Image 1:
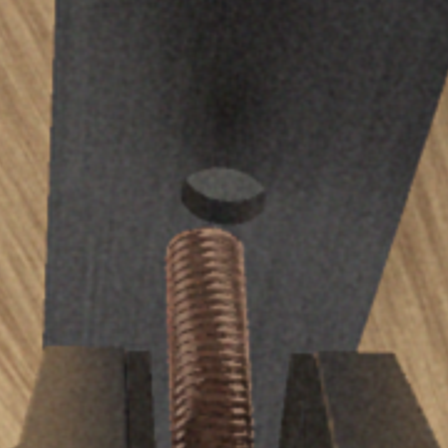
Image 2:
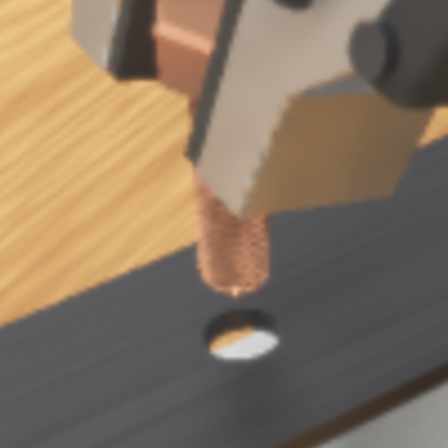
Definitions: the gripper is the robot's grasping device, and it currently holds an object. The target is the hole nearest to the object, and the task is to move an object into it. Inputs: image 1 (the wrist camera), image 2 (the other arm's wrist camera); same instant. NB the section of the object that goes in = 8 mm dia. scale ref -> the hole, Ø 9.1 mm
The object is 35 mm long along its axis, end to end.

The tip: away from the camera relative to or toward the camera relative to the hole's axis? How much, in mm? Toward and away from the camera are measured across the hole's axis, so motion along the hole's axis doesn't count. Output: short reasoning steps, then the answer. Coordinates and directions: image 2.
Image 2: tip at [235, 270], hole at [241, 333]
Image 1: tip at [204, 249], hole at [223, 197]
Let g be the gap along the axis, d the offset away from image 2's camera, and s the offset to the right in image 2
s ≈ 0.3 mm
In image 2 it looks 7.0 mm out along the axis: 0.77 g + 0.64 d = 7.0
In image 1 it looks 5.5 mm out along the axis: 0.76 g - 0.29 d - 0.57 s = 5.5
Solving: g = 8.0 mm, d = 1.3 mm
Final answer: 1.3 mm away
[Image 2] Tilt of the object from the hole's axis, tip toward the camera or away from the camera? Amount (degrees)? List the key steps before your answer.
If it were straight, the object would be seen about 53° from end-on
It's seen about 45° from end-on
Its back end leans 53 - 45 = 8° toward the camera, so its tip points away from the camera
Final answer: 8° away
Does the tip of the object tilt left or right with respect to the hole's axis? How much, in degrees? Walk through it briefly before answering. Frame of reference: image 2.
Tip at [235, 270]
30 mm back along its center line: [225, 48]
If it were straight, that would be at [200, 27]
The difference has a component of 20.9 px right
At about 10.23 px/mm, that's 20.9 / 10.23 = 2.0 mm
Its back end leans asin(2.0 / 30) = 4° that way, so its tip points left
Final answer: 4° left
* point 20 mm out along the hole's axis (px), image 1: [200, 352]
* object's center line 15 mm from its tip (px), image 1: [209, 371]
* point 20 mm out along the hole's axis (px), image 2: [221, 188]
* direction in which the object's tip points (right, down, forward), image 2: [-0.06, 0.58, 0.81]
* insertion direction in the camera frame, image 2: [0.03, 0.67, 0.74]
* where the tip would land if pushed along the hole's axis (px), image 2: [242, 325]
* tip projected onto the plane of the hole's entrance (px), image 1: [213, 190]
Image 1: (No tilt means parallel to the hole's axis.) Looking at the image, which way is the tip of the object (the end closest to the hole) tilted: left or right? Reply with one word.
left
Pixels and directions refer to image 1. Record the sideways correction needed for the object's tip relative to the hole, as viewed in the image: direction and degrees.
Right, 9°
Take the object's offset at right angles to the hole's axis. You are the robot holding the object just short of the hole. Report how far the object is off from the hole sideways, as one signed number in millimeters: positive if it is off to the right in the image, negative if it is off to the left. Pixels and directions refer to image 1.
-1.1 mm
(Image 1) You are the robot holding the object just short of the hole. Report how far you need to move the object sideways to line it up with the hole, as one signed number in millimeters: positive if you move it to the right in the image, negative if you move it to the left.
+1.1 mm
